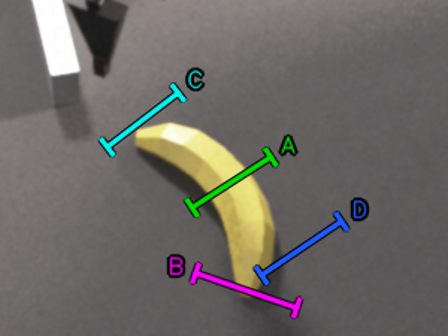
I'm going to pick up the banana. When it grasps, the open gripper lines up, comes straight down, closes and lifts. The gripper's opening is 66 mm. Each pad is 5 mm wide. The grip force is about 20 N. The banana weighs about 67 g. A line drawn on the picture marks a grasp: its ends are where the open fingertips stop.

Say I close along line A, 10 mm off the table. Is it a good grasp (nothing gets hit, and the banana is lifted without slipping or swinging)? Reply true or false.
true
